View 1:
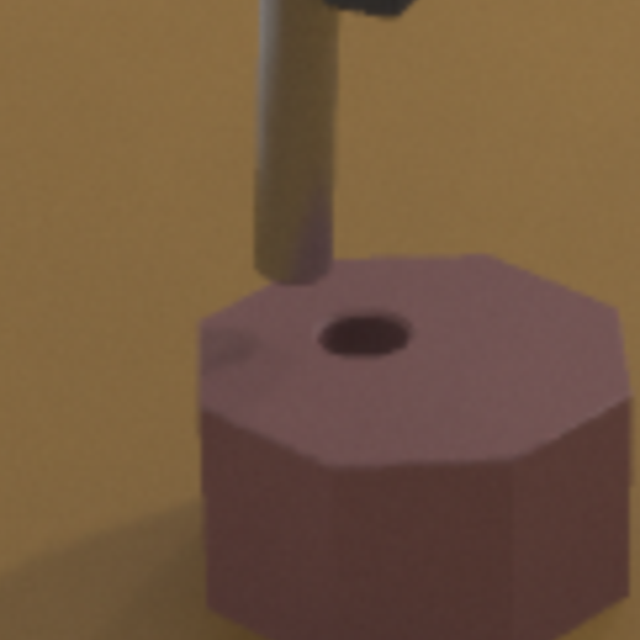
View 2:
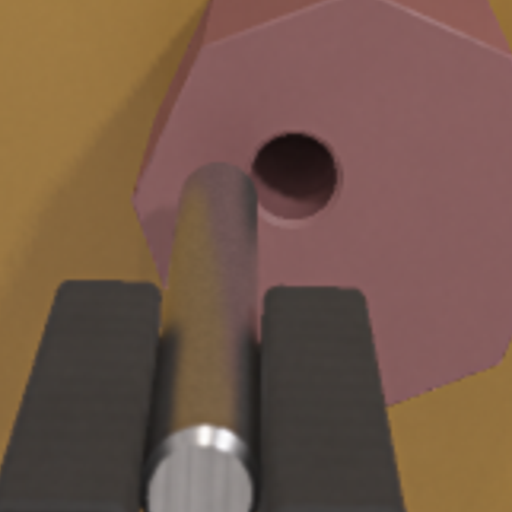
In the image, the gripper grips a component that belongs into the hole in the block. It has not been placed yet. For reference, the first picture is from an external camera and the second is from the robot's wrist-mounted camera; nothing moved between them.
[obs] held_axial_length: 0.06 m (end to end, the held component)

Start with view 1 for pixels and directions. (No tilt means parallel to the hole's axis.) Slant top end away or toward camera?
toward
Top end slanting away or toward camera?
away
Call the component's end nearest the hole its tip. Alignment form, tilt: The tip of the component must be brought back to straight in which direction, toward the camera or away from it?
The tip must be brought back 2.3° away from the camera.
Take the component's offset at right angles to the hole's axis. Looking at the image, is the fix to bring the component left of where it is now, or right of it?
The fix is to bring it right.
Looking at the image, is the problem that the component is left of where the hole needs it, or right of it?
It's left of it.
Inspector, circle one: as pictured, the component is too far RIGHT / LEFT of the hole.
Left
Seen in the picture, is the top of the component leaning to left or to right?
right
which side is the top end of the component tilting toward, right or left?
right
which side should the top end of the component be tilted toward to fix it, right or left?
left
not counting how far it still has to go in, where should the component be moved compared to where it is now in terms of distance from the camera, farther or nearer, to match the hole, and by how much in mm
nearer, 3.3 mm
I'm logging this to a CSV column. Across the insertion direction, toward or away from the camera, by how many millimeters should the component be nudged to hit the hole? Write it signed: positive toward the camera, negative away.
3.3
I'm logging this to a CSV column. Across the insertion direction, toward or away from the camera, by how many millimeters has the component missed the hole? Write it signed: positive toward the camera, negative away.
-3.3
